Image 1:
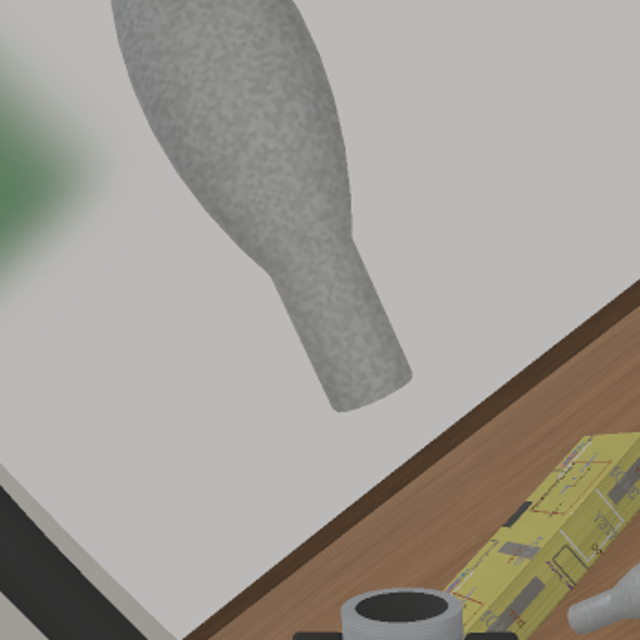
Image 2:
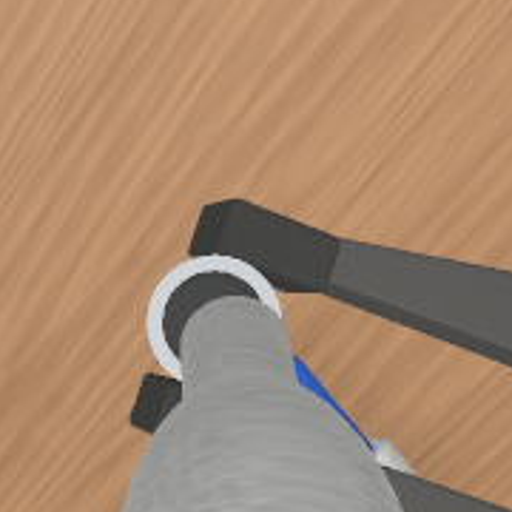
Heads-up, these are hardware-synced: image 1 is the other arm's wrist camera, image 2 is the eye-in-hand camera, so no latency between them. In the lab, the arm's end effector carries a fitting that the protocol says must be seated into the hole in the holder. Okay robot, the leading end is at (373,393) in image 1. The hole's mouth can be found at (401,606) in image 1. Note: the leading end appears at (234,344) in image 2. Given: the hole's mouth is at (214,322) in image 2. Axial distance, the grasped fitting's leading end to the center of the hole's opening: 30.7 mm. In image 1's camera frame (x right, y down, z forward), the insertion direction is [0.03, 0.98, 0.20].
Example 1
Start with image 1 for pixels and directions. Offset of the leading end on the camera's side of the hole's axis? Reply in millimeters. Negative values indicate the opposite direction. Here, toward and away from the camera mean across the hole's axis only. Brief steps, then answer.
Leading end at (373,393), hole at (401,606)
Gap along the axis ≈ 30.7 mm
Pushed straight in, it lands at (382,611)
Its miss has a component of 4.0 px toward the camera
Scale that way ≈ 2.3 px/mm
Offset = 4.0 / 2.3 = 1.7 mm
Answer: 1.7
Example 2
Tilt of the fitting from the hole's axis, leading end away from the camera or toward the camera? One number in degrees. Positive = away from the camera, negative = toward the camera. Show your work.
If it were straight, the fitting would be seen about 85° from end-on
It's seen about 79° from end-on
Its tail end leans 85 - 79 = 6° toward the camera, so its leading end points away from the camera
Answer: 6
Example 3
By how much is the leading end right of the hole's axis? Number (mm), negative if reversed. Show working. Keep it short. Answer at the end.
Leading end at (373,393), hole at (401,606)
Gap along the axis ≈ 30.7 mm
Pushed straight in, it lands at (382,611)
Its miss has a component of 19.3 px left
Scale that way ≈ 7.03 px/mm
Offset = 19.3 / 7.03 = 2.7 mm
Answer: -2.7
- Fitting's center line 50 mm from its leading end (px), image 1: (218,54)
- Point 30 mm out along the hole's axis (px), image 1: (394,397)
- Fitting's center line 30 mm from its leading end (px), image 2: (251,472)
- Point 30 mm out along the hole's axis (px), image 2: (225,316)
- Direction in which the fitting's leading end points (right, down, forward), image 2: [-0.05, -0.40, 0.92]
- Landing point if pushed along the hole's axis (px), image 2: (221,347)
